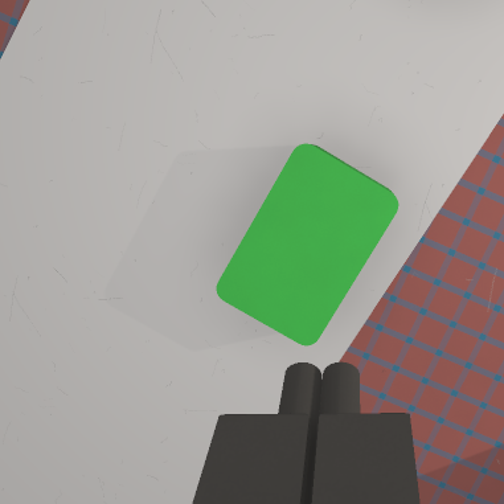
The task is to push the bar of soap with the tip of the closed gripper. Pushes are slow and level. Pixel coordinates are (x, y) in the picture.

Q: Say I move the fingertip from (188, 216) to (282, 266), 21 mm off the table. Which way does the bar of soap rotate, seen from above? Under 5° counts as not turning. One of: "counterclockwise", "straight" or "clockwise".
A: counterclockwise

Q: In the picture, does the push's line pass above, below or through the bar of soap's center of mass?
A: Below it

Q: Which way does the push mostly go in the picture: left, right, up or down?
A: right
